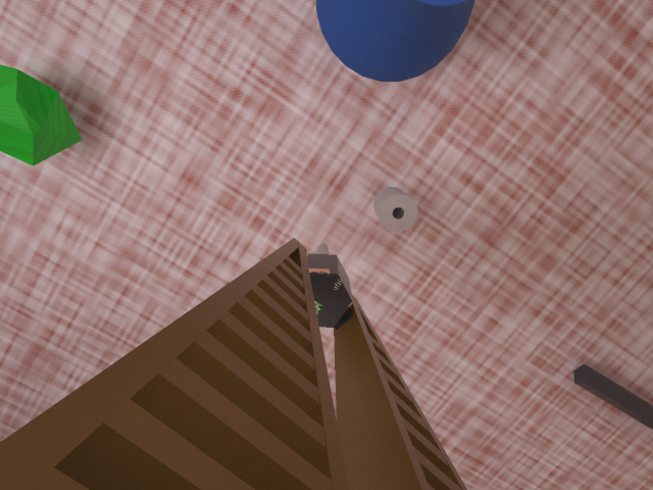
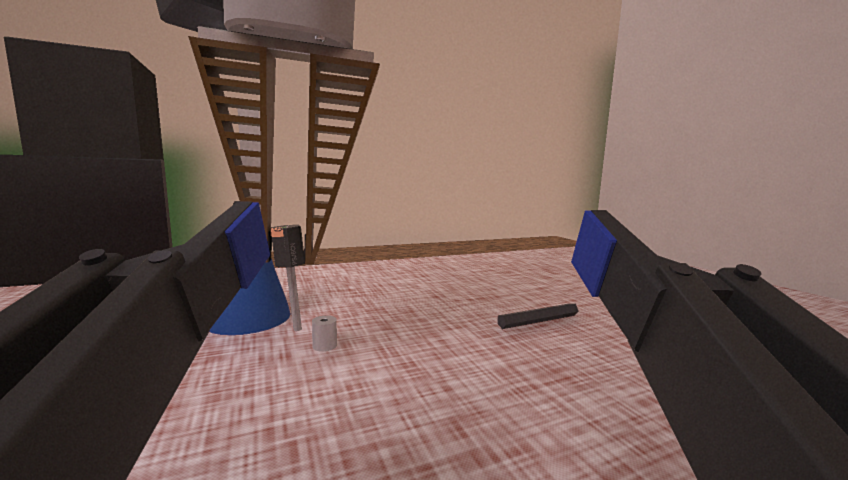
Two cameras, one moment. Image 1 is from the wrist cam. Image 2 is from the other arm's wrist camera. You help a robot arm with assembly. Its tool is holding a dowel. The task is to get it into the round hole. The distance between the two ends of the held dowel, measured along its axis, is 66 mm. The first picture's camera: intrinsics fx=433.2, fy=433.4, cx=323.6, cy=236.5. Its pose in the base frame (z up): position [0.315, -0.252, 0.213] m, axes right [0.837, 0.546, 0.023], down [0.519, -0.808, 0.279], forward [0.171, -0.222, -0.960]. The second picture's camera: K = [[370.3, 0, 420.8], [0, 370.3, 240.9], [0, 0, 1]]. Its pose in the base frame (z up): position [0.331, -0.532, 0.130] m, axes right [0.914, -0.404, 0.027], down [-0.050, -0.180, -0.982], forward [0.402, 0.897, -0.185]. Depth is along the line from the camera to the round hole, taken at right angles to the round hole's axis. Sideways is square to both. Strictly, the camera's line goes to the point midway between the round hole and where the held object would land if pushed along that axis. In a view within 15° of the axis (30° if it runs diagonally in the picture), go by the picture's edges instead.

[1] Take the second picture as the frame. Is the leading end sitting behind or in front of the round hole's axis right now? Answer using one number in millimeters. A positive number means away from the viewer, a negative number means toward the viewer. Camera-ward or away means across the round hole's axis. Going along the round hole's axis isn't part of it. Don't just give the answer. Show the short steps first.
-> The second picture: leading end at (297, 329), round hole at (324, 320)
The first picture: leading end at (322, 249), round hole at (398, 213)
Let g be the gap along the axis, d the offset away from the second picture's camera, and s the offset to the right in the second picture
s ≈ -17.4 mm
In the second picture it looks -4.8 mm out along the axis: 0.93 g + 0.38 d + 0.01 s = -4.8
In the first picture it looks -35.5 mm across the axis (right is positive): 0.99 d + 0.16 s = -35.5
Solving: g = 8.5 mm, d = -33.0 mm
Answer: -33.0

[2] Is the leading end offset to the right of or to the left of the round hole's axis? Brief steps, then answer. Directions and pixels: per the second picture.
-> Leading end at (297, 329), round hole at (324, 320)
Gap along the axis ≈ 8.6 mm
Pushed straight in, it lands at (298, 342)
Its miss has a component of 26.5 px to the left
Scale that way ≈ 1.52 px/mm
Offset = 26.5 / 1.52 = 17.4 mm
Answer: left

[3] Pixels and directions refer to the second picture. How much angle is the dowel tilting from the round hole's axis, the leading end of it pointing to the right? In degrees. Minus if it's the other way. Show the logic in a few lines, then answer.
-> Leading end at (297, 329)
50 mm back along its center line: (288, 252)
If it were straight, that would be at (294, 252)
The difference has a component of 6.5 px to the left
At about 1.73 px/mm, that's 6.5 / 1.73 = 3.8 mm
Its rear end leans asin(3.8 / 50) = 4° that way, so its leading end points to the right
Answer: 4

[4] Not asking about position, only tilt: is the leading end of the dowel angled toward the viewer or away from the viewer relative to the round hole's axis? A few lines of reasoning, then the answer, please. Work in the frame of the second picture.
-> If it were straight, the dowel would be seen about 67° from end-on
It's seen about 69° from end-on
Its rear end leans 69 - 67 = 2° away from the viewer, so its leading end points toward the viewer
Answer: toward

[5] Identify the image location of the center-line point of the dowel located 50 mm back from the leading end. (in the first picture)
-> (320, 284)

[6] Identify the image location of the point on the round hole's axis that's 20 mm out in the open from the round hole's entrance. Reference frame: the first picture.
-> (407, 224)

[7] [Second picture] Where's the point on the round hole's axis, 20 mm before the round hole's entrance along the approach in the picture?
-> (323, 294)

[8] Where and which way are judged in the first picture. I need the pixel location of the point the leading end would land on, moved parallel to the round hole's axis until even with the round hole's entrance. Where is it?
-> (322, 243)

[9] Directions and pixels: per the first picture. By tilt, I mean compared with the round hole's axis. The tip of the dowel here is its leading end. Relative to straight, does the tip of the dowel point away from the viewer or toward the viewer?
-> away

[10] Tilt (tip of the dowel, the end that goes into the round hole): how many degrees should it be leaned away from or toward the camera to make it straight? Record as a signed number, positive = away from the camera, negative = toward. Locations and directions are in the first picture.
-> -5°
